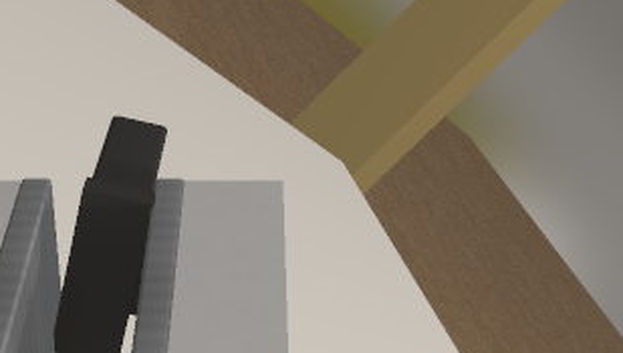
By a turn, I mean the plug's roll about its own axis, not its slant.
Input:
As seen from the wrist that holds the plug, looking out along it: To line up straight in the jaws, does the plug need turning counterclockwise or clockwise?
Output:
Counterclockwise
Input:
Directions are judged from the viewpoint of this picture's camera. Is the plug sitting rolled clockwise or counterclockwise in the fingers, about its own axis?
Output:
Clockwise
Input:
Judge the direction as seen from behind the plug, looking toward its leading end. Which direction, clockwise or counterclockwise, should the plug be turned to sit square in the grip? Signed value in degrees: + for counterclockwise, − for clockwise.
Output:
13.2
